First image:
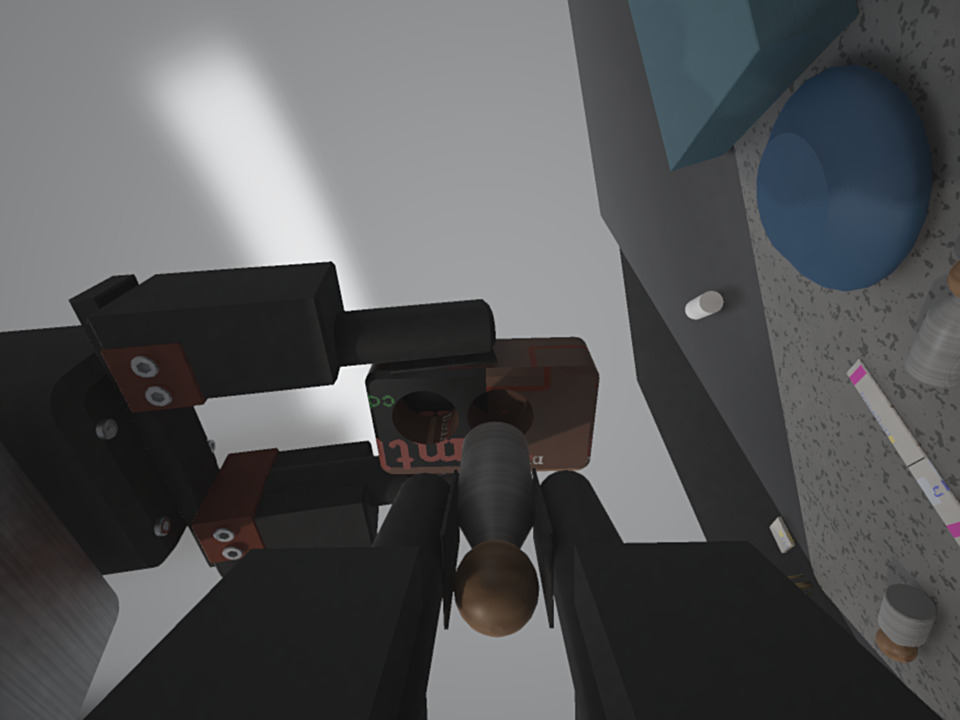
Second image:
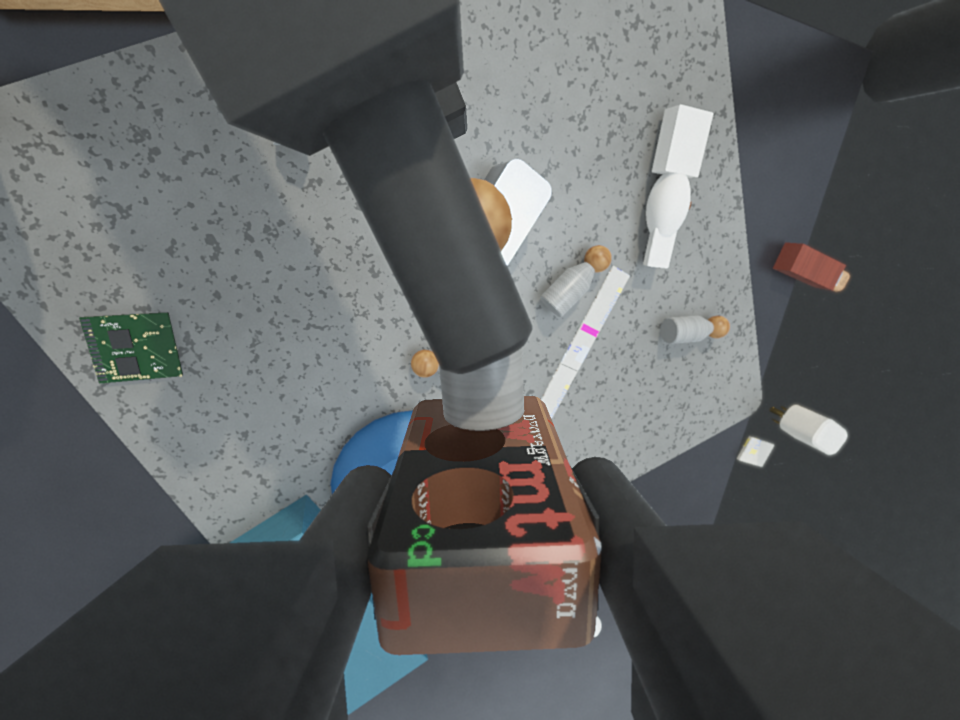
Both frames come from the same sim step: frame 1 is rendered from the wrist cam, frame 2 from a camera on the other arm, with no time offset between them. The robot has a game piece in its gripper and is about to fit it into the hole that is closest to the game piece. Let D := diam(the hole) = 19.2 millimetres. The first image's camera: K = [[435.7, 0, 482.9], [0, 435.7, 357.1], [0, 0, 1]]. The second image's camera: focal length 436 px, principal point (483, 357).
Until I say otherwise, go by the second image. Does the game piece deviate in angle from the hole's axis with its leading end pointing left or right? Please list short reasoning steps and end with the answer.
Leading end at (484, 412)
10 mm back along its center line: (481, 371)
If it were straight, that would be at (482, 371)
The difference has a component of 1.5 px left
At about 4.52 px/mm, that's 1.5 / 4.52 = 0.3 mm
Its back end leans asin(0.3 / 10) = 2° that way, so its leading end points right
Answer: right
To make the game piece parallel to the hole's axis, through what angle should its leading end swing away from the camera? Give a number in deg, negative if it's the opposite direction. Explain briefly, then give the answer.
If it were straight, the game piece would be seen about 65° from end-on
It's seen about 65° from end-on
Its back end leans 65 - 65 = 0°
Answer: 0
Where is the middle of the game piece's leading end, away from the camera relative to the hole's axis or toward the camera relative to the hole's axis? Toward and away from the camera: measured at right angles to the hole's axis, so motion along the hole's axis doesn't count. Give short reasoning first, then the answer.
The second image: leading end at (484, 412), hole at (465, 440)
The first image: leading end at (495, 447), hole at (500, 417)
Let g be the gap along the axis, d the offset away from the second image's camera, and s the offset to the right in the second image
s ≈ 4.7 mm
In the second image it looks 5.9 mm out along the axis: 0.88 g + 0.47 d - 0.01 s = 5.9
In the first image it looks -1.8 mm across the axis (right is positive): 1.0 d - 0.01 s = -1.8
Solving: g = 7.7 mm, d = -1.8 mm
Answer: toward
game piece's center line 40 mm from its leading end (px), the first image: (496, 579)
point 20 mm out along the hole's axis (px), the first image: (502, 466)
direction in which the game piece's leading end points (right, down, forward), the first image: [0.02, -0.46, 0.89]
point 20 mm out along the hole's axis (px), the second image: (461, 360)
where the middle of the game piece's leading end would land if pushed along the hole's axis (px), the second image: (485, 443)
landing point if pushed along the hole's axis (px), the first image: (494, 430)
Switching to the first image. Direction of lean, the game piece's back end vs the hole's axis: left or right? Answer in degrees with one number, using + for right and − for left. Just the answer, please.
-1
